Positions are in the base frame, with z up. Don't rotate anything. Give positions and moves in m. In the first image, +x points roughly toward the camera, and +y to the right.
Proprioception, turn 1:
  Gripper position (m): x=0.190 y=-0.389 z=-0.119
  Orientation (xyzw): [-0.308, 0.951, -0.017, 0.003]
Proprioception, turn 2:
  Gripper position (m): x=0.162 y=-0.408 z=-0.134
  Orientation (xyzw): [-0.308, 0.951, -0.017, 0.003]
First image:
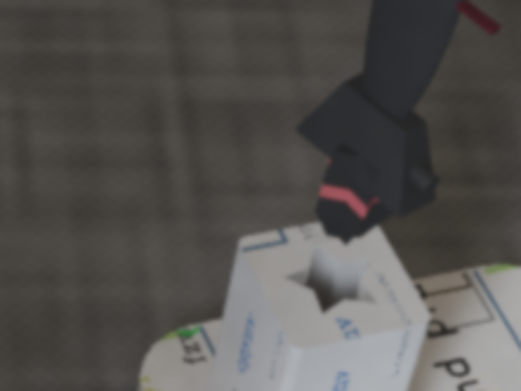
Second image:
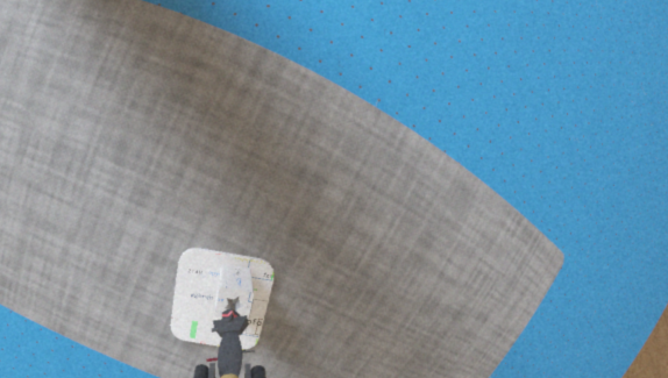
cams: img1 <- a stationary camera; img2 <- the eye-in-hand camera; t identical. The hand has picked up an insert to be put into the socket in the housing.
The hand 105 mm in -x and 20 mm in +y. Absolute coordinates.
x=0.057 y=-0.388 z=-0.134
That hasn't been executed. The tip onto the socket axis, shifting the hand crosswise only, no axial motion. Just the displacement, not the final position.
x=-0.002 y=0.001 z=0.000
